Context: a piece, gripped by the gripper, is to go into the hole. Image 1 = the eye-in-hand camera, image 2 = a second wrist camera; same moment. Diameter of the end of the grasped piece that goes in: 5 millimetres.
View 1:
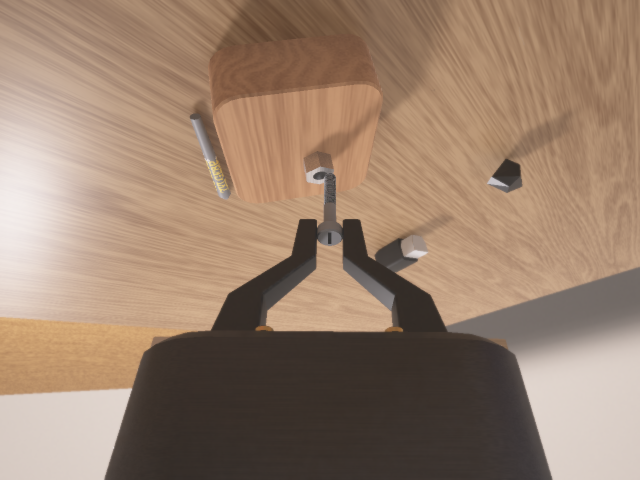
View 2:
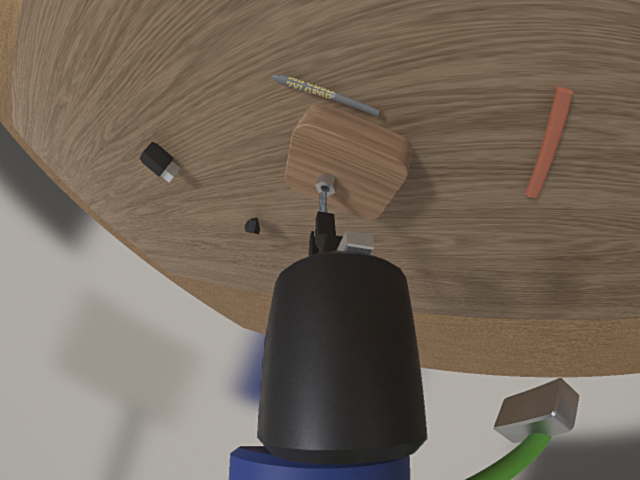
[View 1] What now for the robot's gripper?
Swing the piece's rear end 9° to the right and 17° further from the camera, pivoting on its tip. Move the piece 4 mm to the left and 1 mm nearer to the camera. Then slide it straight in.
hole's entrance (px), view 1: [320, 175]
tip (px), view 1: [330, 177]
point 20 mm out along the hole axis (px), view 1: [329, 217]
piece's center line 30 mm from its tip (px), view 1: [329, 231]
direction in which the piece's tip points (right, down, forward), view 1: [0.01, -0.78, 0.63]
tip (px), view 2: [323, 194]
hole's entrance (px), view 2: [325, 188]
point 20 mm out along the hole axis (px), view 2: [314, 213]
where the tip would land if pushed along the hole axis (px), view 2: [323, 192]
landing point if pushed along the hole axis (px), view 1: [329, 174]
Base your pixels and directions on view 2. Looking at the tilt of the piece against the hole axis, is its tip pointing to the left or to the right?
left
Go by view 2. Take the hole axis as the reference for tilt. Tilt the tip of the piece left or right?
Right
